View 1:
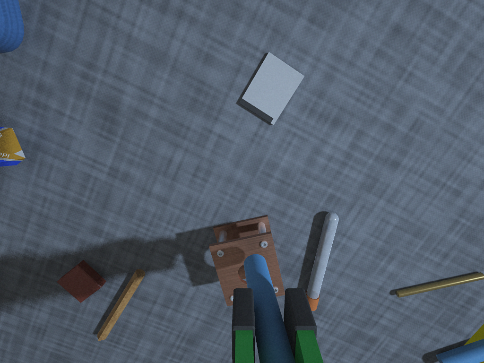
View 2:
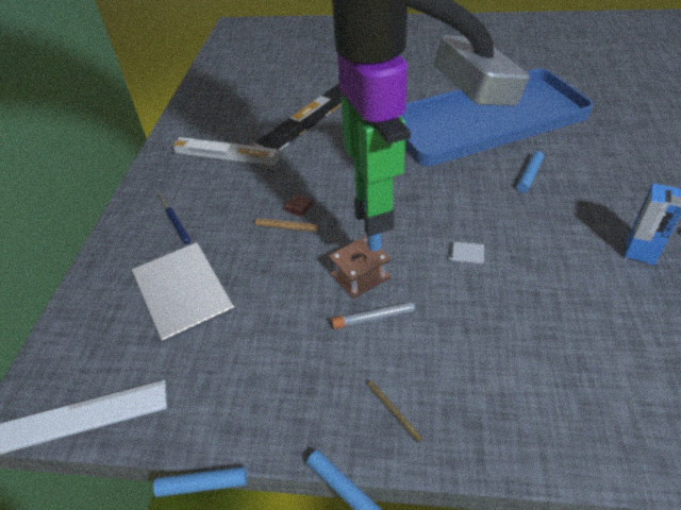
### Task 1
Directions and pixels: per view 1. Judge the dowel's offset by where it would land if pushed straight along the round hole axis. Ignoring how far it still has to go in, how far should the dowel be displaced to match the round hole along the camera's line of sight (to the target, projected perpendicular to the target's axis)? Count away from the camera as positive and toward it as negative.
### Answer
+14.6 mm
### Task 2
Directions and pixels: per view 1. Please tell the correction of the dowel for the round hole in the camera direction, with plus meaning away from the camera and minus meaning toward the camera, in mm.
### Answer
+14.6 mm
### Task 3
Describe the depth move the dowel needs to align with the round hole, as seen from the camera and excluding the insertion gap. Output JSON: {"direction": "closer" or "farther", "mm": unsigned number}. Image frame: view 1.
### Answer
{"direction": "farther", "mm": 14.6}
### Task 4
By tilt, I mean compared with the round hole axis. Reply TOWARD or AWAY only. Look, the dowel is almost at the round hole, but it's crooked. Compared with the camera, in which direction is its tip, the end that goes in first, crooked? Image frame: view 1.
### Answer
TOWARD
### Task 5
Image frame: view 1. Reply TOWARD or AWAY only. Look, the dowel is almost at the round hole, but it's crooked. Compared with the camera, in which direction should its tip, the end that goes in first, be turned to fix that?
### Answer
AWAY
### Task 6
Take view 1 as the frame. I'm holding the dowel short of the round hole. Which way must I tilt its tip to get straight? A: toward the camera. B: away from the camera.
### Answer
B
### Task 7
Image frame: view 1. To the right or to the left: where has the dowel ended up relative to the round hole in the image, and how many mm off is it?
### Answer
To the right, 3.0 mm
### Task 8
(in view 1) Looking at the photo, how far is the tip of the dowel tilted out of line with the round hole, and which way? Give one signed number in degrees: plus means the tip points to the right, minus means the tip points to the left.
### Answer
-5.5°
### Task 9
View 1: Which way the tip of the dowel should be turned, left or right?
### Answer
It should be turned to the right.
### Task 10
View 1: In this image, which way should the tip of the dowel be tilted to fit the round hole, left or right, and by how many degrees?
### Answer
Right, 5.5 degrees
